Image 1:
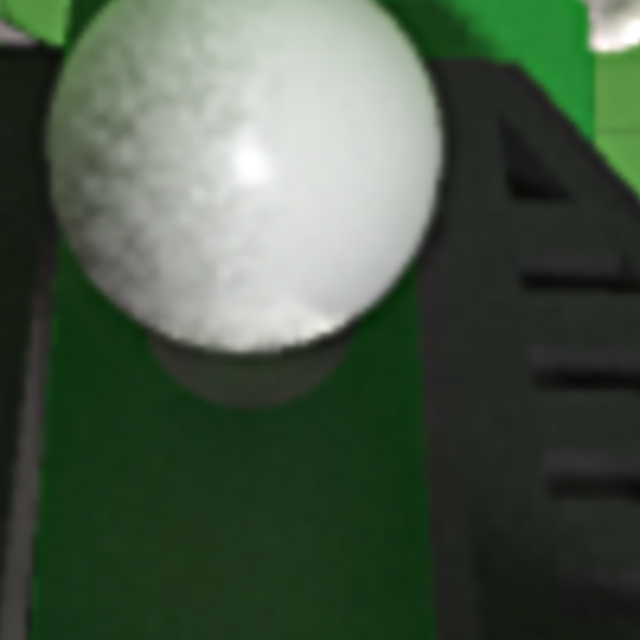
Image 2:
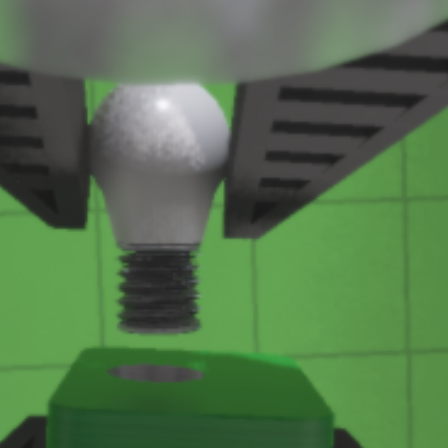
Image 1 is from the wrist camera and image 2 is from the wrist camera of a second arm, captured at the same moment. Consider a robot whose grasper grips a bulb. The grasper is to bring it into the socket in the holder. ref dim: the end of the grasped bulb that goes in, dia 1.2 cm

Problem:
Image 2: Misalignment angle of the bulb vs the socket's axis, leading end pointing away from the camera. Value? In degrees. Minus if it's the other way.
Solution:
0

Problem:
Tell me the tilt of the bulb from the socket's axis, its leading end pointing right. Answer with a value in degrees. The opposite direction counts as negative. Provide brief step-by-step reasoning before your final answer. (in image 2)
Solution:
Leading end at [158, 329]
30 mm back along its center line: [158, 106]
If it were straight, that would be at [168, 106]
The difference has a component of 9.9 px left
At about 7.5 px/mm, that's 9.9 / 7.5 = 1.3 mm
Its tail end leans asin(1.3 / 30) = 2° that way, so its leading end points right
Answer: 2

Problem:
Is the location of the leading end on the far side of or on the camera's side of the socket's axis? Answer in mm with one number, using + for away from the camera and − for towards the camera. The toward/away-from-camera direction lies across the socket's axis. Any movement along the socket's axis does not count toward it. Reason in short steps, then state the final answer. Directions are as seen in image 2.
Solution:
Leading end at [158, 329], socket at [155, 372]
Gap along the axis ≈ 5.8 mm
Pushed straight in, it lands at [157, 371]
Its miss has a component of 1.6 px away from the camera
Scale that way ≈ 1.27 px/mm
Offset = 1.6 / 1.27 = 1.3 mm
Answer: 1.3

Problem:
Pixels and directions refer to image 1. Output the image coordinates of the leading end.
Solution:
[254, 253]

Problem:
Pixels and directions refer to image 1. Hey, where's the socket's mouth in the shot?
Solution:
[249, 295]

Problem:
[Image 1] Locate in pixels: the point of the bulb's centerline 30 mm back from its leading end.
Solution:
[241, 120]

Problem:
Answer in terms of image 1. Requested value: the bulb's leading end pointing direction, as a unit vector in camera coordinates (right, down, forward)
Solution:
[0.02, 0.40, 0.92]

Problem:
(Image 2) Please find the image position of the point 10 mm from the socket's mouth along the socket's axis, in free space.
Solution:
[159, 299]

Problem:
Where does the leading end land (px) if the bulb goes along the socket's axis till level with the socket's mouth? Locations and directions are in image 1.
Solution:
[252, 274]
